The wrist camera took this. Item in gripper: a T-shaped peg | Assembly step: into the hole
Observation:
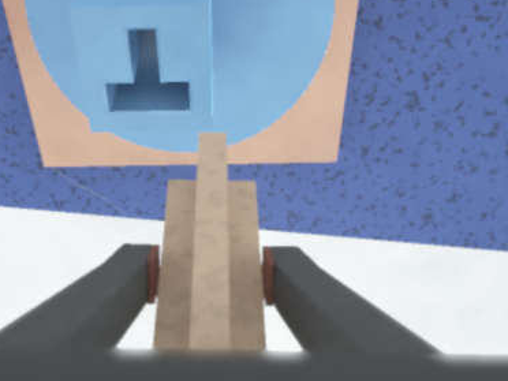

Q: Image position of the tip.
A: (212, 167)

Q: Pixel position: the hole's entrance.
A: (145, 73)

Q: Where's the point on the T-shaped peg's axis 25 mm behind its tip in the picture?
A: (211, 229)

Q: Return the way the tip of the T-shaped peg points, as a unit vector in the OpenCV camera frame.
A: [0.01, -0.71, 0.70]

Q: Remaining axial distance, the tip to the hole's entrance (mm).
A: 25.9 mm

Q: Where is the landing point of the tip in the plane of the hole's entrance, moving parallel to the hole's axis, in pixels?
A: (212, 121)

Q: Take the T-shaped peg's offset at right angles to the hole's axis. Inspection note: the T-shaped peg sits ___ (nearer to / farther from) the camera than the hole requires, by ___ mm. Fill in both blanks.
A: Farther from, 12.6 mm

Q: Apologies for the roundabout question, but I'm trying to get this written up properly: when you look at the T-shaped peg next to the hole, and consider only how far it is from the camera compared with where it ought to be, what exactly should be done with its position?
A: Move it closer to the camera

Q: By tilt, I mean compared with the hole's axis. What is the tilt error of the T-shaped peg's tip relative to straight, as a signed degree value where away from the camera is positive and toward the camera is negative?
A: -5°

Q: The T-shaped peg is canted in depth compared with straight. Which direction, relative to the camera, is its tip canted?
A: Toward the camera

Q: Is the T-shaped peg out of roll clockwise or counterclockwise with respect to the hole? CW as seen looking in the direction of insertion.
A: clockwise

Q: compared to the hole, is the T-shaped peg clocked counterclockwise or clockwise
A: clockwise

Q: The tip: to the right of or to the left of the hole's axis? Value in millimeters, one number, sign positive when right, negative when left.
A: +21.7

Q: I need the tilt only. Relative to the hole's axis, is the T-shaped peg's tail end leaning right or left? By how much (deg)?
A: 1 deg right
